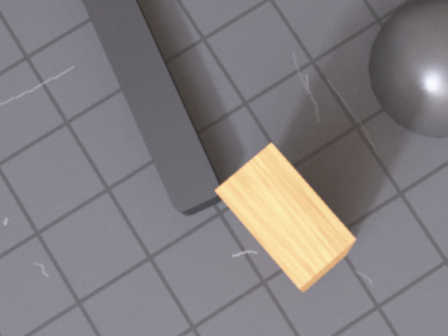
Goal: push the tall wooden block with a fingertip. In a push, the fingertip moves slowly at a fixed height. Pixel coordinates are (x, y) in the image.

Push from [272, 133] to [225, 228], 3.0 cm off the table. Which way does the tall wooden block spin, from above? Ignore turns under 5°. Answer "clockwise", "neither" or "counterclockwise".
counterclockwise
